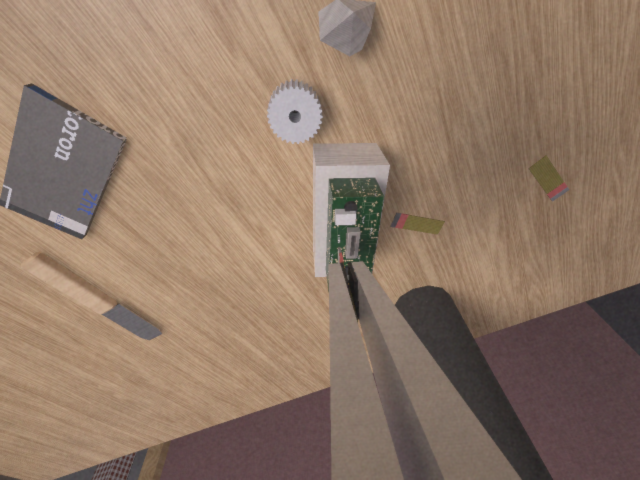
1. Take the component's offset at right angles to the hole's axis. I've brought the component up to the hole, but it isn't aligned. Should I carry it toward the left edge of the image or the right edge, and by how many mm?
The right edge, 8.5 mm
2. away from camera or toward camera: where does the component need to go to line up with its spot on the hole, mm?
away from camera, 8.0 mm
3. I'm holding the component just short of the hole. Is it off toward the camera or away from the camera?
It's off toward the camera.
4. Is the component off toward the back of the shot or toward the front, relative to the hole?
Toward the front
